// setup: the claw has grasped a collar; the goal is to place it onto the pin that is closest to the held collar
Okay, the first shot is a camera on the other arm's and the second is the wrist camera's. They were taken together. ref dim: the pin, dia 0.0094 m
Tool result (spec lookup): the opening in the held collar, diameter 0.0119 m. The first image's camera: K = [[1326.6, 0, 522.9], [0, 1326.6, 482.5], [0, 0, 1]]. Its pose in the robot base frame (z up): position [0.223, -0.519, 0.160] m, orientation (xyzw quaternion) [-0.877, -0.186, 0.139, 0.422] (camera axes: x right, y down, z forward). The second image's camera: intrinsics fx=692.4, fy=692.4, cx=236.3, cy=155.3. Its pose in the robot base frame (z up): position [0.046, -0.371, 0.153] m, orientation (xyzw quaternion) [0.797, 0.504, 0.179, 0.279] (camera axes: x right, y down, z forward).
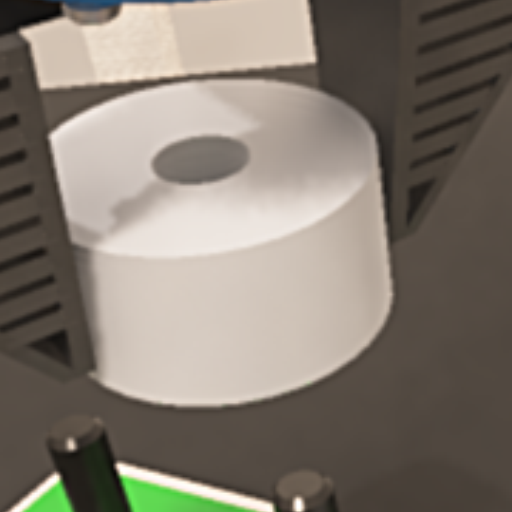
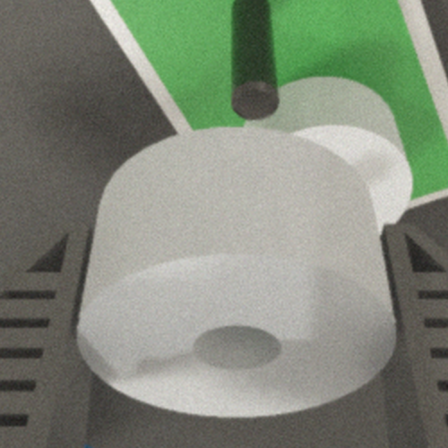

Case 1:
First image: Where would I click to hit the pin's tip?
(299, 485)

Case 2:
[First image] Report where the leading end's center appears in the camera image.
(230, 304)

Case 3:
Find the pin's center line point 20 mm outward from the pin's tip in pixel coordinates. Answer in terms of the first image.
(272, 370)

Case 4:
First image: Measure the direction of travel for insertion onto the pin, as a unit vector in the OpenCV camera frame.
[0.09, 0.79, 0.61]

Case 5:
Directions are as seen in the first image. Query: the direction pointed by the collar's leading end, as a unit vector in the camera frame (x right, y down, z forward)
[0.02, 0.73, 0.68]

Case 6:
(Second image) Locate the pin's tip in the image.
(255, 105)

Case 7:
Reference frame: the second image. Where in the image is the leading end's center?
(236, 224)

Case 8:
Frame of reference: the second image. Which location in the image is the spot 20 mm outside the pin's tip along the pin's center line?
(258, 172)

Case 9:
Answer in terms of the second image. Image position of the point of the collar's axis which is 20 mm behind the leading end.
(236, 340)

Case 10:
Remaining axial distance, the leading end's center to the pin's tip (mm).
32.1 mm

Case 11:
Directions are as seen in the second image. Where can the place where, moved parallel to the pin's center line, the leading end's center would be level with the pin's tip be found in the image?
(235, 106)

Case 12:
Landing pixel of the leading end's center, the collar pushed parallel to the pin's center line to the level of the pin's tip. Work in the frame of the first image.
(279, 497)

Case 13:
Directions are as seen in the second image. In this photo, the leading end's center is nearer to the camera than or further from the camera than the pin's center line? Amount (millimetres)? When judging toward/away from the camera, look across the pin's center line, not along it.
further, 0.2 mm

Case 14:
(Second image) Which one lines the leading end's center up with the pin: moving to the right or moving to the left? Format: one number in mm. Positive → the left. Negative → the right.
-3.7

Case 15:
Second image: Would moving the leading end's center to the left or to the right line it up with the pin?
right

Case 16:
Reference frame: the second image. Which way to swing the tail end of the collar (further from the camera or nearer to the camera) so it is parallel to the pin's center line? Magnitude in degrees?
nearer, 7 degrees

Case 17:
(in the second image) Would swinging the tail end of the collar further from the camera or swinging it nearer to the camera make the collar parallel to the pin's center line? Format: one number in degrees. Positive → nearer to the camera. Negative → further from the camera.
7

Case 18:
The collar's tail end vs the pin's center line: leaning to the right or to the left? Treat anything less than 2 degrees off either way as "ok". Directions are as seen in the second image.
ok

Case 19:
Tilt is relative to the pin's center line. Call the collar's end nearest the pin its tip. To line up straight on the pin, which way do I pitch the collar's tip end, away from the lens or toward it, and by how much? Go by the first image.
Toward the lens, 6°
